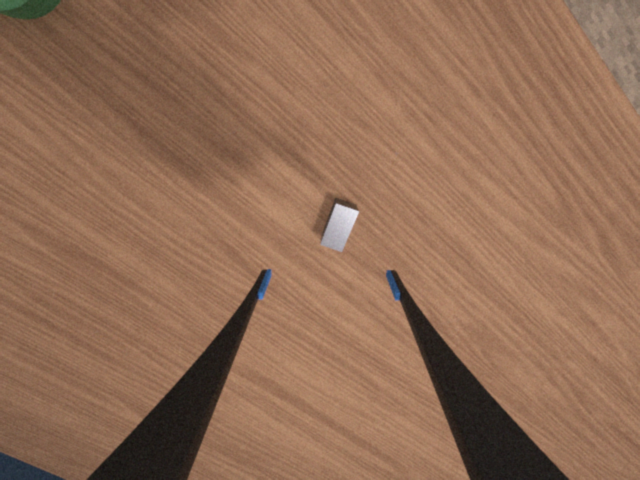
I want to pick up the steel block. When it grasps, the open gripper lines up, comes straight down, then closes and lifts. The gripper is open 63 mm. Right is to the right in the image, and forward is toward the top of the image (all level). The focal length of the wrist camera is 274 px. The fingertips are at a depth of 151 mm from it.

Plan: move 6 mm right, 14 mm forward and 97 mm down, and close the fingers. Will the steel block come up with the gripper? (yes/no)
no

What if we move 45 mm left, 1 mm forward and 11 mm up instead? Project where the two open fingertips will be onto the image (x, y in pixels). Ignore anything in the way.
(181, 279) and (302, 280)

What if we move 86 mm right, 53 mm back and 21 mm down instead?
(406, 325) and (499, 326)

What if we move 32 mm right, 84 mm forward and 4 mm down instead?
(331, 102) and (475, 100)
